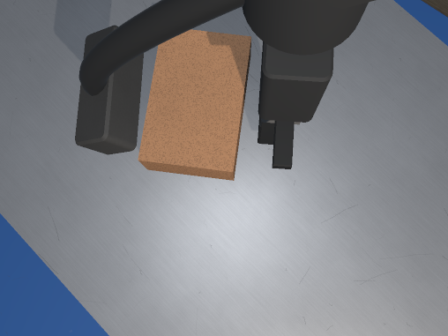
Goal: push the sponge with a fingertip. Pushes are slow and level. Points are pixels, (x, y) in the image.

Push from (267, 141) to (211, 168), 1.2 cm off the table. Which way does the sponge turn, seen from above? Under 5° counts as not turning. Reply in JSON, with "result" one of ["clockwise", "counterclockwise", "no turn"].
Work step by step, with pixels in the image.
In the image, it goes mostly left.
The center of mass is at (198, 104).
The push's line passes below the center of mass.
Pushing left, below the center of mass, turns it clockwise.
Answer: {"result": "clockwise"}
